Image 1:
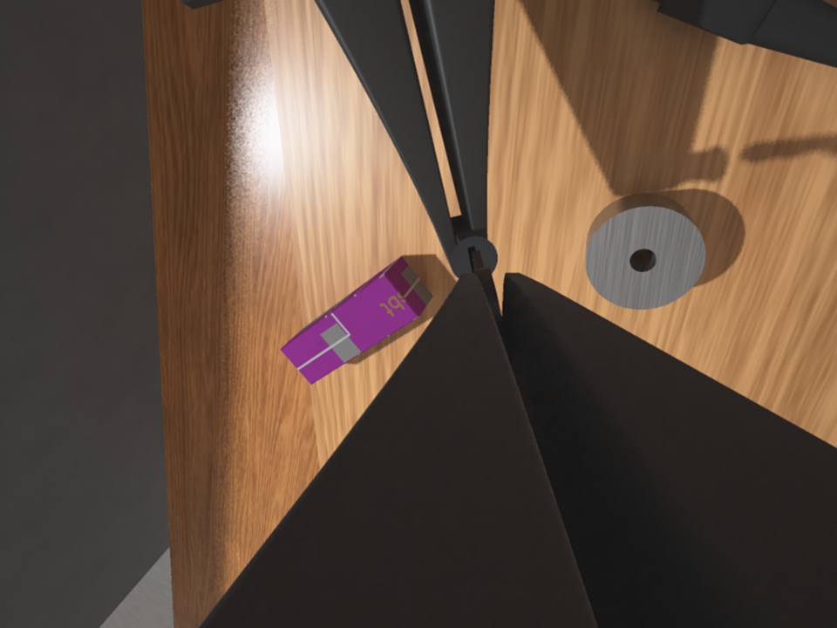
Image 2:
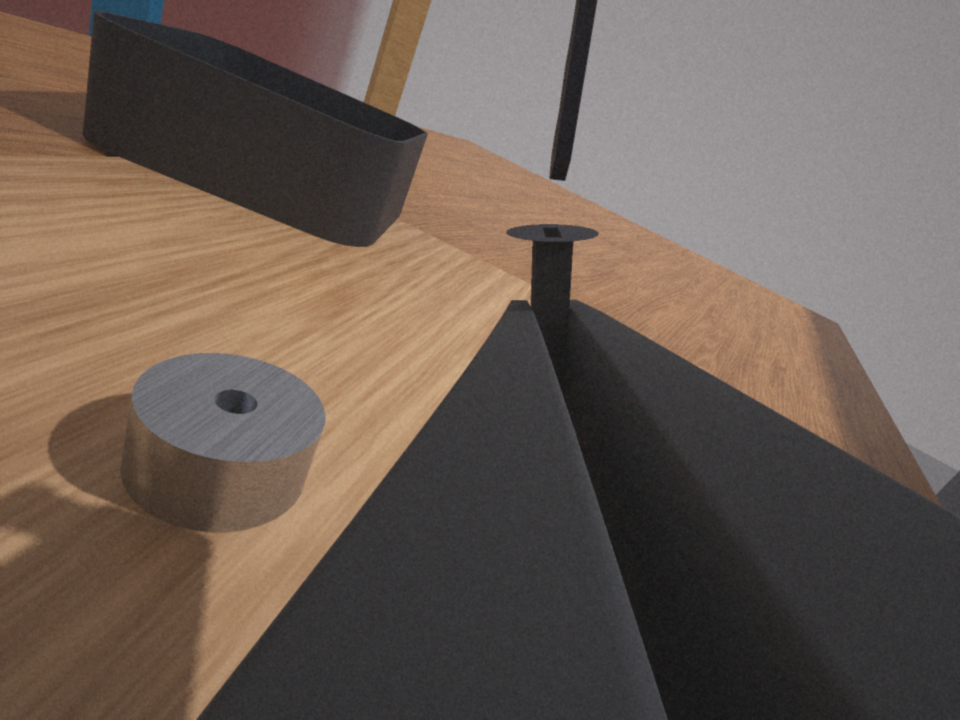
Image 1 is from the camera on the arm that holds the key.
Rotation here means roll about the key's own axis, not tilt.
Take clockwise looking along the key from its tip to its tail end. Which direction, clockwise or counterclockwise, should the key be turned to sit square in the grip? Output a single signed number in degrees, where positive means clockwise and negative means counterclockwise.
-11
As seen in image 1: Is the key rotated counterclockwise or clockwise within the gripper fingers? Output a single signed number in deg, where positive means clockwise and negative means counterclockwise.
-11
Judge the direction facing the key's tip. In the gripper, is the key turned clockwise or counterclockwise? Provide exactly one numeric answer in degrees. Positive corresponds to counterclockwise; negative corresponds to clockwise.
-11
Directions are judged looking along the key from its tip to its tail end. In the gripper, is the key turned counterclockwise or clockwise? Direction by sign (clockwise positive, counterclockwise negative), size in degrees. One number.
11
